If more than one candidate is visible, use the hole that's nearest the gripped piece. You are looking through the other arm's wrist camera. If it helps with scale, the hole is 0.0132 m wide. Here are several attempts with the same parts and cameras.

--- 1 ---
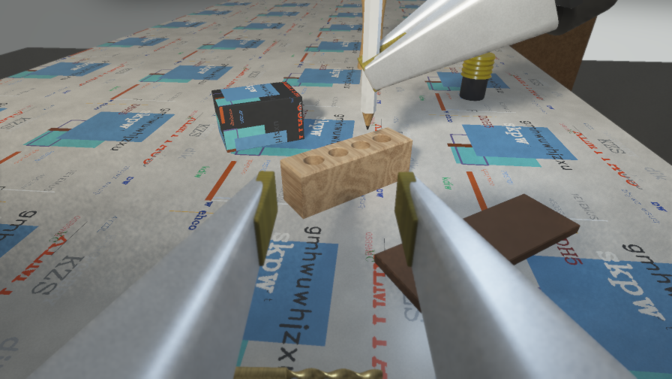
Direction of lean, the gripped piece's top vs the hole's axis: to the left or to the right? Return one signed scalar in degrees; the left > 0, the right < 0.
0.0

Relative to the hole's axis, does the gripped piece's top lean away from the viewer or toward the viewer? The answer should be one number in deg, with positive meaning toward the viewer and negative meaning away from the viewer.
0.0

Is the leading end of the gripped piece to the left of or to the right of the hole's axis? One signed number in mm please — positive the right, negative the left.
4

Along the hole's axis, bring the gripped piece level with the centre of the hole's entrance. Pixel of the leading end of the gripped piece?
(366, 144)

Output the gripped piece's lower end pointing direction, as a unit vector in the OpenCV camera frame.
[0.00, 0.84, 0.54]

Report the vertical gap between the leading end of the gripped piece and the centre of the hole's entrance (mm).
12 mm

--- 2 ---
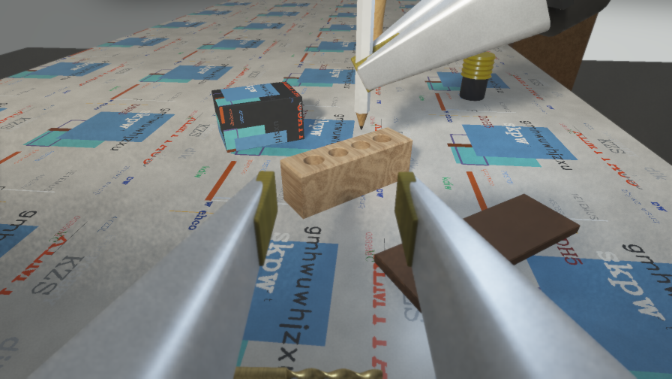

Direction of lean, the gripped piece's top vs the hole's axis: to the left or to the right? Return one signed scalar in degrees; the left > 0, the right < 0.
0.0

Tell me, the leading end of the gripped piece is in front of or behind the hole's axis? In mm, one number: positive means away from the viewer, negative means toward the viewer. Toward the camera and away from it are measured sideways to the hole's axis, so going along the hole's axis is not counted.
0

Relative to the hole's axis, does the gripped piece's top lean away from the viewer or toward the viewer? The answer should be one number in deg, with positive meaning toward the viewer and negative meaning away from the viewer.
0.0

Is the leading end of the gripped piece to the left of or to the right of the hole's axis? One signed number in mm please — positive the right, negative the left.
0

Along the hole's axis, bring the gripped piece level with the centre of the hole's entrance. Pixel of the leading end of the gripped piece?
(360, 144)

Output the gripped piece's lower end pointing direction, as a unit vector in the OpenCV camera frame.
[0.00, 0.84, 0.54]

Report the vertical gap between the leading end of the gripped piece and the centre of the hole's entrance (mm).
11 mm
